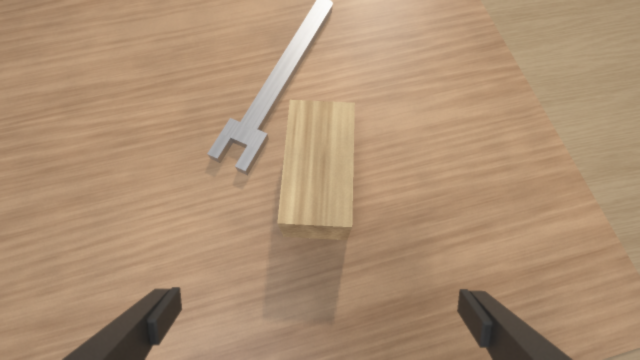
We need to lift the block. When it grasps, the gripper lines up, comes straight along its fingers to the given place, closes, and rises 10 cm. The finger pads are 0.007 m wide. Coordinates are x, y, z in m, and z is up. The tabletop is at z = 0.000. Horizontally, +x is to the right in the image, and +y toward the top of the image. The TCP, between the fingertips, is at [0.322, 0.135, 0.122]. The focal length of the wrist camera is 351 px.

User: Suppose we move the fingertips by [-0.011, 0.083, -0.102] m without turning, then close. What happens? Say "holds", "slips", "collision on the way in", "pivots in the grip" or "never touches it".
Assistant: holds

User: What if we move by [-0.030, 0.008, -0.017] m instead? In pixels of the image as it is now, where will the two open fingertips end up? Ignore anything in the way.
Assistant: [114, 276] and [345, 278]

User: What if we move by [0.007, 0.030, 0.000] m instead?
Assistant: [217, 196] and [466, 198]
